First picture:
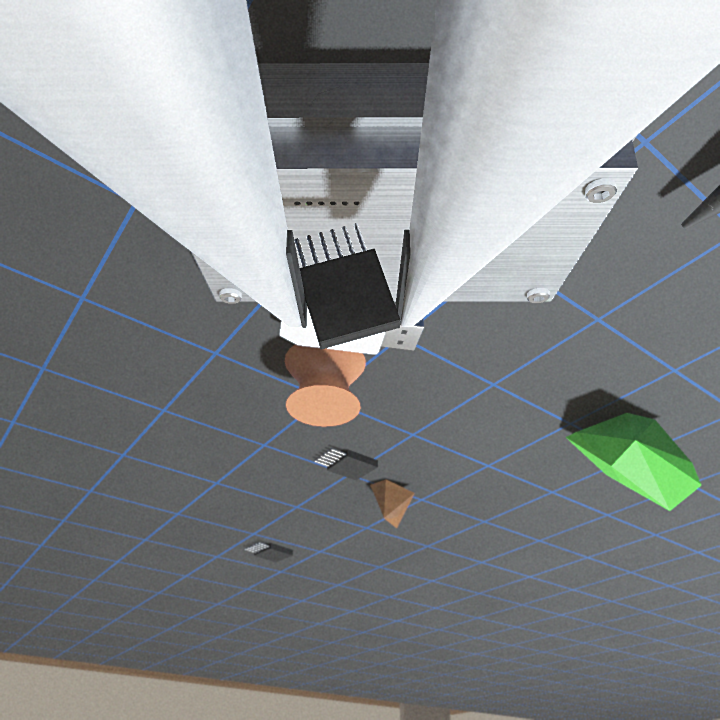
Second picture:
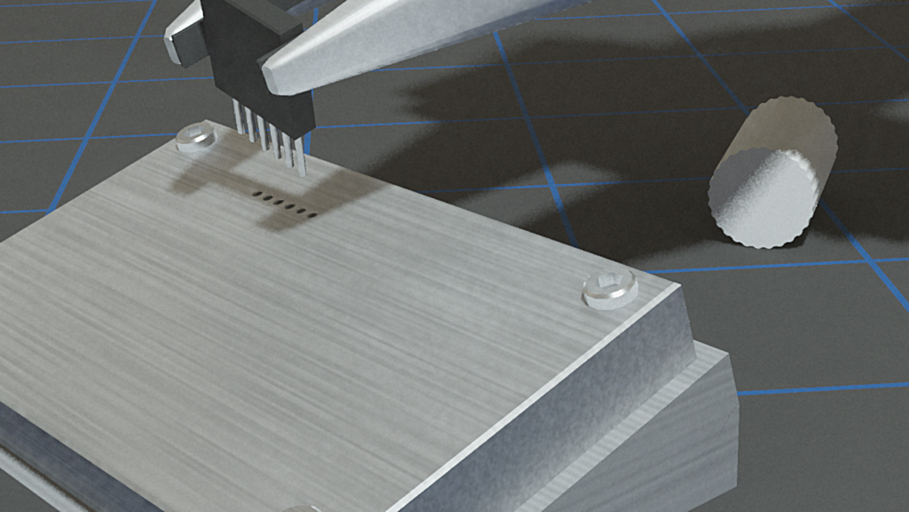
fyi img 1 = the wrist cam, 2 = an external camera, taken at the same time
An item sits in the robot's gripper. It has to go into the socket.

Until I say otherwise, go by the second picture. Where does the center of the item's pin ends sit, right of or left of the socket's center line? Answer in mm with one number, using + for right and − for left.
0.7
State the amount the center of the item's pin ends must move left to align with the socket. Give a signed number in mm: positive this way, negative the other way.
0.7
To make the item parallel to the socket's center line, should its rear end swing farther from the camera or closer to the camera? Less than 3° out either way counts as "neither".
farther
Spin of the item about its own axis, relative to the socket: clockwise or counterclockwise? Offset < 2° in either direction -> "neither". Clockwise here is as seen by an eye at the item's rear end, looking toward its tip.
neither
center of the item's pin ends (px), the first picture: [326, 232]
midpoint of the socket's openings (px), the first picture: [327, 203]
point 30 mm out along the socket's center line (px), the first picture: [324, 332]
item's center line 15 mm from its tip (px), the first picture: [346, 293]
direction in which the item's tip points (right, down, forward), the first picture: [-0.29, -0.89, 0.35]
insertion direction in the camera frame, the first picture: [0.00, -0.93, 0.36]
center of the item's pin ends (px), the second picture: [272, 152]
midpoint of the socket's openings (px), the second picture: [284, 203]
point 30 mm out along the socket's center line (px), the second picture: [213, 3]
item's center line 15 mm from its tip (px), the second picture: [258, 62]
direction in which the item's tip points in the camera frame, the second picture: [0.04, 0.72, 0.69]
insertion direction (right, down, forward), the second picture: [0.25, 0.83, 0.51]
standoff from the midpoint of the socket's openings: 7.6 mm
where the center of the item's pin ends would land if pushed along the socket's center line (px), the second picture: [289, 200]
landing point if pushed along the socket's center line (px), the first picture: [326, 201]
